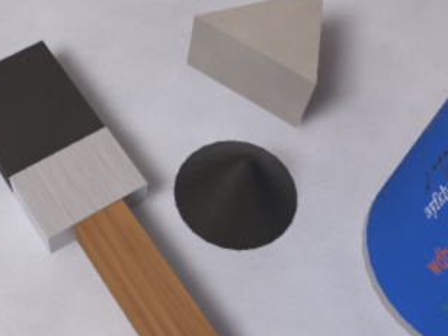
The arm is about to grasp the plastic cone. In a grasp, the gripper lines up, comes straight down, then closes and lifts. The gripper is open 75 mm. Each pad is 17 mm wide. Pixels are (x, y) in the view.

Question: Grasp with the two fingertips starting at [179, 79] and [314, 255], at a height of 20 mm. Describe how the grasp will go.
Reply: It slips out of the fingers as they lift.
